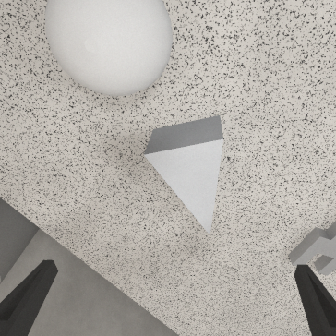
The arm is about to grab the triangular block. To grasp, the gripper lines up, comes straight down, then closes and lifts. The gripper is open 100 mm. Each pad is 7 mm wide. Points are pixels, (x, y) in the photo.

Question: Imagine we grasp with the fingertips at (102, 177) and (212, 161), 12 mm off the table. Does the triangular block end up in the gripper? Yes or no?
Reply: No
